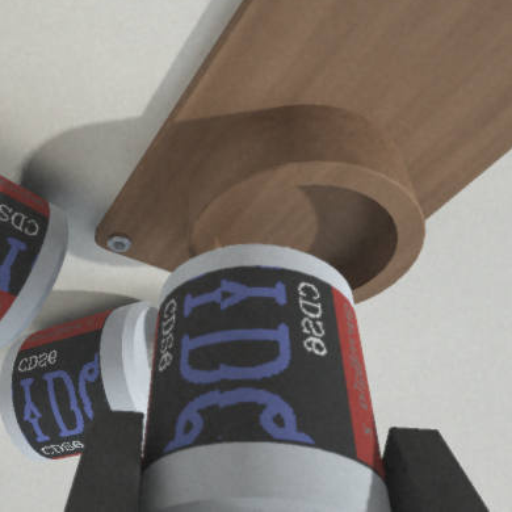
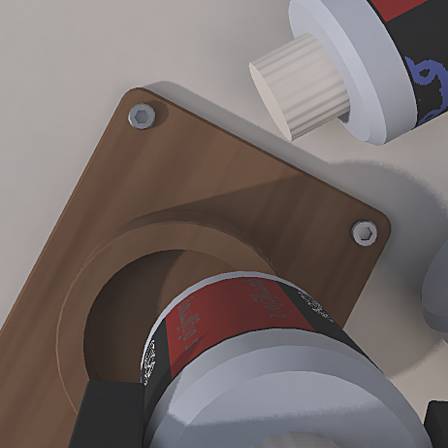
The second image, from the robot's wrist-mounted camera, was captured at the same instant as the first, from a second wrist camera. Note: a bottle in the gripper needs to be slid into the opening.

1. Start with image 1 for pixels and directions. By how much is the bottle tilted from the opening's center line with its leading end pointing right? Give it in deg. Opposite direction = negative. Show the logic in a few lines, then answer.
Leading end at (254, 297)
30 mm back along its center line: (260, 478)
If it were straight, that would be at (268, 479)
The difference has a component of 8.1 px left
At about 7.3 px/mm, that's 8.1 / 7.3 = 1.1 mm
Its tail end leans asin(1.1 / 30) = 2° that way, so its leading end points right
Answer: 2
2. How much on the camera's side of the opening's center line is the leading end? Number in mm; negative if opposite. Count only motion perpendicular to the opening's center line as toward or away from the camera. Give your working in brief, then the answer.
Image 1: leading end at (254, 297), opening at (304, 249)
Image 2: leading end at (241, 370), opening at (178, 344)
Let g be the gap along the axis, d the offset away from image 1's camera, and s the offset to the right in image 1
s ≈ -10.0 mm
In image 1 it looks 7.1 mm out along the axis: 0.77 g + 0.63 d + 0.03 s = 7.1
In image 2 it looks 4.3 mm out along the axis: 0.31 g - 0.94 d + 0.14 s = 4.3
Solving: g = 11.5 mm, d = -2.3 mm
Answer: 2.3
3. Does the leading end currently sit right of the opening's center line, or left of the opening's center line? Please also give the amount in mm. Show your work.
Leading end at (254, 297), opening at (304, 249)
Gap along the axis ≈ 11.5 mm
Pushed straight in, it lands at (250, 246)
Its miss has a component of 53.4 px left
Scale that way ≈ 5.37 px/mm
Offset = 53.4 / 5.37 = 9.9 mm
Answer: Left, 9.9 mm
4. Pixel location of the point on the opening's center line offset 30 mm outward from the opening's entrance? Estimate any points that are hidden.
(329, 402)
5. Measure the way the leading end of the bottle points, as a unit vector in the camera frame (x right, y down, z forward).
[0.08, -0.67, 0.74]
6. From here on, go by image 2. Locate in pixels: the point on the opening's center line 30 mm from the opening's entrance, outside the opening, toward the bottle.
(180, 417)
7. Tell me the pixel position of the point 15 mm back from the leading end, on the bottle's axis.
(256, 409)
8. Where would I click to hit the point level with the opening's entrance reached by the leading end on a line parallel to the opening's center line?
(235, 346)
